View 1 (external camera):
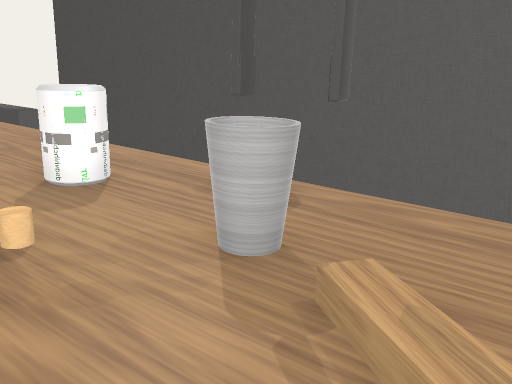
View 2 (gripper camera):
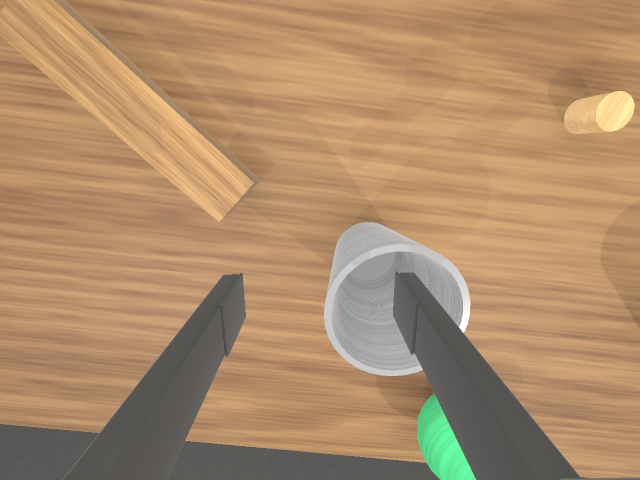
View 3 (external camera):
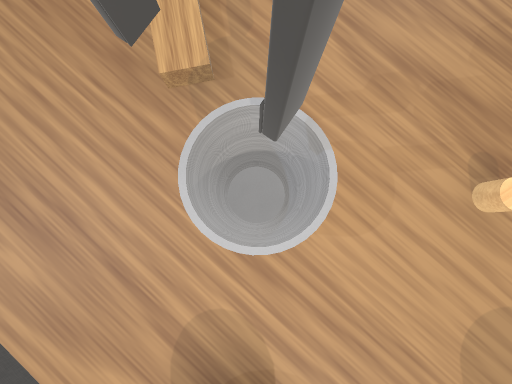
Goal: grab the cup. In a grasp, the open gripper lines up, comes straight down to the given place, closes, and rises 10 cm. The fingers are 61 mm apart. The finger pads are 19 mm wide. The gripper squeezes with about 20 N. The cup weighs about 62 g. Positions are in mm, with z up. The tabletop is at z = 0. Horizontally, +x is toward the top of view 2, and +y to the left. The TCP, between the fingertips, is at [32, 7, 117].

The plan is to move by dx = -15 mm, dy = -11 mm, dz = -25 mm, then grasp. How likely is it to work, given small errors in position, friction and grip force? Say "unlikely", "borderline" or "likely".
likely
